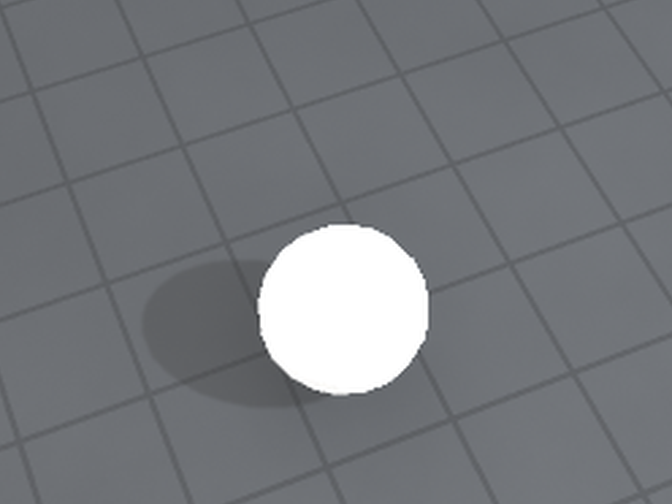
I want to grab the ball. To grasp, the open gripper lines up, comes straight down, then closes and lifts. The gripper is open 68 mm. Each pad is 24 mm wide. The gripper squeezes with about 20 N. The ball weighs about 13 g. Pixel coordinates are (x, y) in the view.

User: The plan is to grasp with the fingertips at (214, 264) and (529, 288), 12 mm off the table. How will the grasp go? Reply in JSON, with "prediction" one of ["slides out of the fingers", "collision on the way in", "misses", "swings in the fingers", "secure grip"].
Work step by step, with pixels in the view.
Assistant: Way in: clear.
The fingers overlap it by 23 mm from their tips.
Width at the pads: 34 mm
Once gripped, the pads press on it head-on.
Weight: about 13 g
Center of mass: (342, 310), 9 mm horizontally from the middle of where it's gripped
The pads can hold that.
Answer: {"prediction": "secure grip"}
